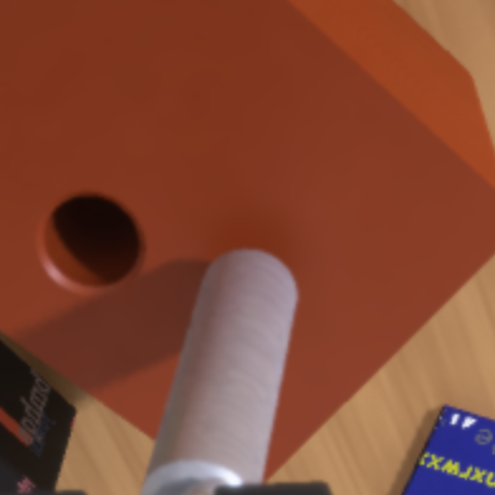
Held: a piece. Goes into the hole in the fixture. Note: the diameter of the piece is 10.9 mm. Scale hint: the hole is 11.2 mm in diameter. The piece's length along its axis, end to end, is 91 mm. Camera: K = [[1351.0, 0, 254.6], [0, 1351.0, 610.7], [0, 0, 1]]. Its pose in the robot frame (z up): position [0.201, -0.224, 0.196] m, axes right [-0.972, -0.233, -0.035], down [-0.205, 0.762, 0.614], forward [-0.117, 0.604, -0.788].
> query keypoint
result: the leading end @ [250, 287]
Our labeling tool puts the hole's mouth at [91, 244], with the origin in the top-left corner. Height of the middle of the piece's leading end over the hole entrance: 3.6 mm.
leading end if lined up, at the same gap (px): [86, 257]
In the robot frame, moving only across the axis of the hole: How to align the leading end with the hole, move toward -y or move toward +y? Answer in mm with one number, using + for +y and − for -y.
1
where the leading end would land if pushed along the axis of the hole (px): [251, 274]
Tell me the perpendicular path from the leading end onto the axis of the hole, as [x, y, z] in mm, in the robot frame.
[18.8, 1.1, 0.0]
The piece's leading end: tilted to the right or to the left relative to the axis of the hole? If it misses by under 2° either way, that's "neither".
right
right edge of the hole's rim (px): [138, 255]
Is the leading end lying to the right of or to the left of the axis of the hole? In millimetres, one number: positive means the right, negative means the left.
19
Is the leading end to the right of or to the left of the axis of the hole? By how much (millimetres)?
right, 19 mm
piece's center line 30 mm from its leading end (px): [212, 444]
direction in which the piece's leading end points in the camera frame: [0.12, -0.68, 0.72]
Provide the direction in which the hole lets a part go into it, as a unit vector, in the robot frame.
[0.00, 0.00, -1.00]
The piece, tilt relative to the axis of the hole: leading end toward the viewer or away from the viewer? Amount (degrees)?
toward, 7°
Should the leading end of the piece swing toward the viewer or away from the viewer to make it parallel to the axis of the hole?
away
